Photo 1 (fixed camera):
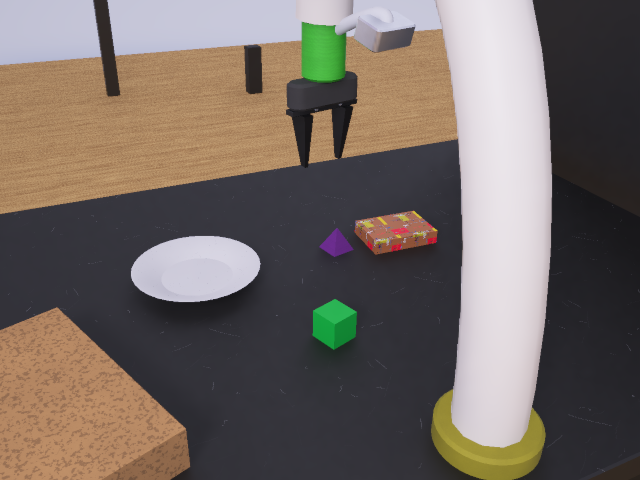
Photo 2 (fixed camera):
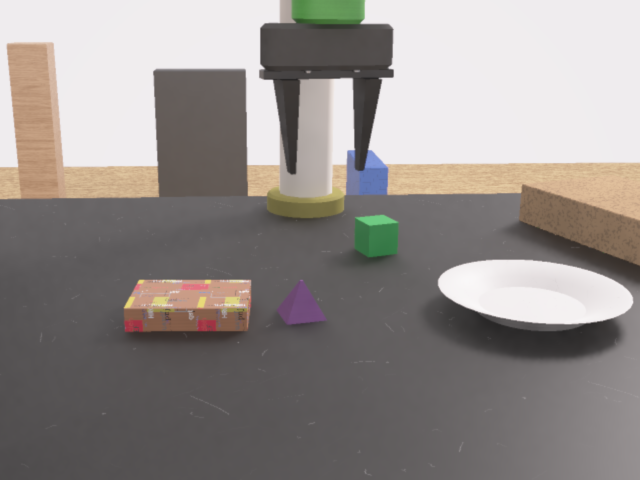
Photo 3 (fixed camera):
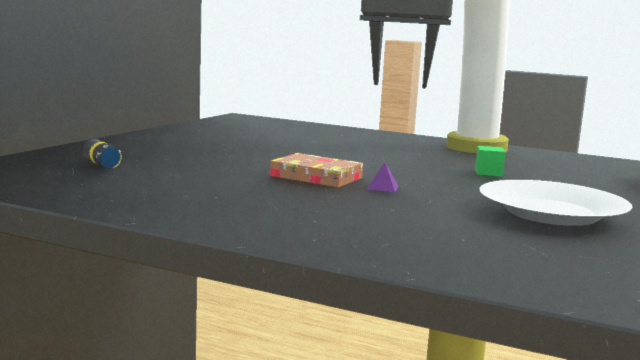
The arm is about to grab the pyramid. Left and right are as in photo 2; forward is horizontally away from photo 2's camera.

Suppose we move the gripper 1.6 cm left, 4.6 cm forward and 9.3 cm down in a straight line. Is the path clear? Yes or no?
Yes
